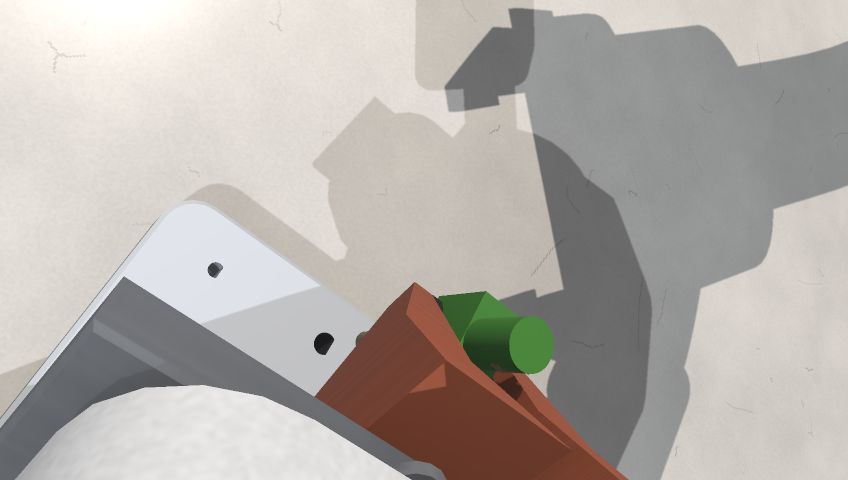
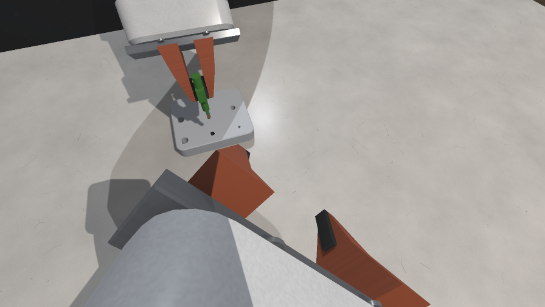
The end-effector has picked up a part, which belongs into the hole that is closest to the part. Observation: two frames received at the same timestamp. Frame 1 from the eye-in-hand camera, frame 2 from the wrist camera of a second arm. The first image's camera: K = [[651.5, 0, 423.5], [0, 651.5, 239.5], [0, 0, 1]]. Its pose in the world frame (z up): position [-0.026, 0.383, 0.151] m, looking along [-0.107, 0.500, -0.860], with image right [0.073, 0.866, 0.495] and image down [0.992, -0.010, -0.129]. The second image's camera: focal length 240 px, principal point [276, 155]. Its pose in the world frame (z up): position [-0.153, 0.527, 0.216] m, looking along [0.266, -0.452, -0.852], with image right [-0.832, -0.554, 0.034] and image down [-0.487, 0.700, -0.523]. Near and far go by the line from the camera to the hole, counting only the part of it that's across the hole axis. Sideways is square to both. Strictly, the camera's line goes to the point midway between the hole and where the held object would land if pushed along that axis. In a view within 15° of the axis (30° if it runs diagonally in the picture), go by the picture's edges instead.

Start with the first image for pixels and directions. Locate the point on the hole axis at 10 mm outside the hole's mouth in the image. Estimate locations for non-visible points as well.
[341, 344]
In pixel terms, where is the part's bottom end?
[365, 342]
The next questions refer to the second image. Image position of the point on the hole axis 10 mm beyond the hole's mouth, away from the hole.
[210, 127]
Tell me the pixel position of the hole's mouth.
[212, 133]
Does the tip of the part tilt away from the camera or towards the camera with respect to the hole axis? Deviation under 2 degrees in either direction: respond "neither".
neither
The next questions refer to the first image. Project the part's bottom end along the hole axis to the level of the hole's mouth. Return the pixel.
[318, 341]
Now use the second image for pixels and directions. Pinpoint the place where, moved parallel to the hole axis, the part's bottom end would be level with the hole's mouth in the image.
[213, 133]
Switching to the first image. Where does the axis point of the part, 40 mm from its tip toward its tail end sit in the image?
[488, 344]
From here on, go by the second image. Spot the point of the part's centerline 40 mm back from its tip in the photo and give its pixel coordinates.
[198, 85]
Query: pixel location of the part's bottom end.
[208, 117]
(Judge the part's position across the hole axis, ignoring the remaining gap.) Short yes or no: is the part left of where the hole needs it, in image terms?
No
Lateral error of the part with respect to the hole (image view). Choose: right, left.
Right
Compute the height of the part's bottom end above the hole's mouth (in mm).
25 mm
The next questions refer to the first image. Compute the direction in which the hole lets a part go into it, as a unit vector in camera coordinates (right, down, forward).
[-0.49, 0.13, 0.86]
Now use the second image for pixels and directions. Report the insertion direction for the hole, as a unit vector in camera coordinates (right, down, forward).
[-0.03, 0.52, 0.85]
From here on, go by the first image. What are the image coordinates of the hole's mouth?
[324, 343]
